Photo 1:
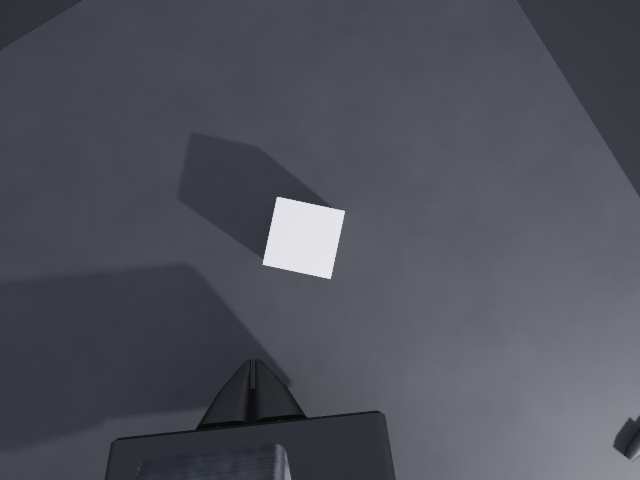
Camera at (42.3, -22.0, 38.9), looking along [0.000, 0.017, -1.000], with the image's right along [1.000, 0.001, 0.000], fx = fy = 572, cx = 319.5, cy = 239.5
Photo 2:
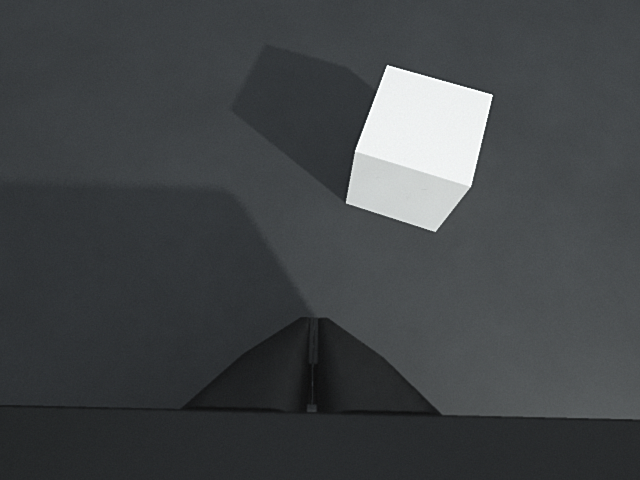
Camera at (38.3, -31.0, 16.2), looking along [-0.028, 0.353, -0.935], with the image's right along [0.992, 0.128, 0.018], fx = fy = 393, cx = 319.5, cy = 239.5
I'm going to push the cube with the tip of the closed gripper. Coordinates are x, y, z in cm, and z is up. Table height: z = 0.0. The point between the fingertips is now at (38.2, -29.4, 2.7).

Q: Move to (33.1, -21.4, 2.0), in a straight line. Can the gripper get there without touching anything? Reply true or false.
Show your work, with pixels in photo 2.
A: Path of the gripper's tip: (313, 336) to (220, 135)
Height above the table: 2.7 cm to 2.0 cm
Nothing is in the way.
Answer: true

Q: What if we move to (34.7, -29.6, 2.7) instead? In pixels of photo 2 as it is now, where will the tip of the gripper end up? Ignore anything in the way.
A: (210, 330)

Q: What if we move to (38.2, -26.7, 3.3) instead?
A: (324, 256)
